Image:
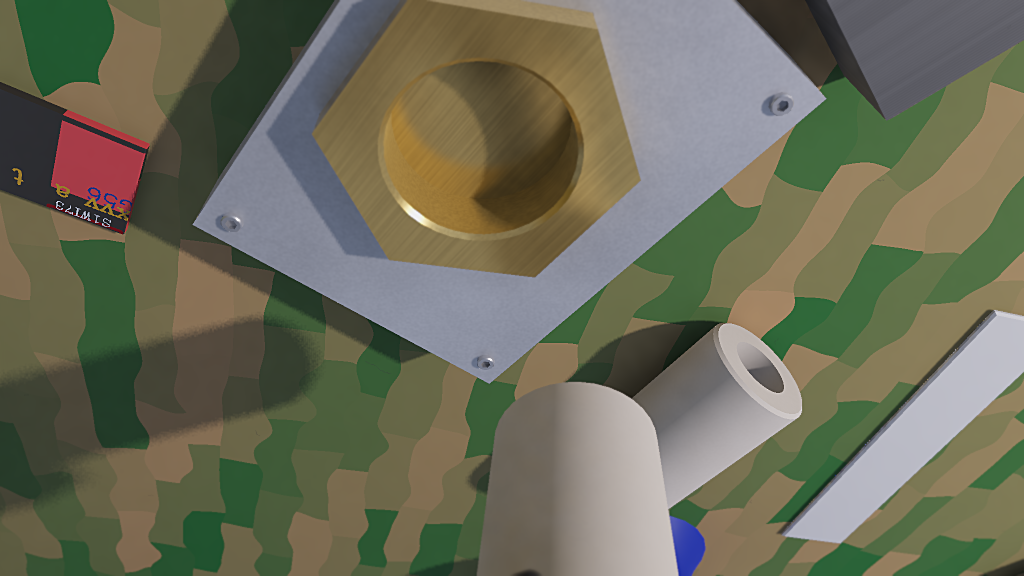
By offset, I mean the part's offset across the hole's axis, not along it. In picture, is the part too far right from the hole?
Yes

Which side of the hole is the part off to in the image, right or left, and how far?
Right, 12.6 mm

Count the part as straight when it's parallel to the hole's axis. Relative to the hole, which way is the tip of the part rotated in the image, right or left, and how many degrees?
Right, 5 degrees

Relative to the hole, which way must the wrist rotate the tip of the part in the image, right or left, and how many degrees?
Left, 5 degrees

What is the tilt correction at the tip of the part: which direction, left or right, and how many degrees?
Left, 5°

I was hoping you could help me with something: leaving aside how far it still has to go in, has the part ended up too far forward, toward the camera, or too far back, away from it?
back

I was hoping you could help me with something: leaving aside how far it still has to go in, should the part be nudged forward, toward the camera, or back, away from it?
forward

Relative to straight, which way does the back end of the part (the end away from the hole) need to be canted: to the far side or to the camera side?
Far side
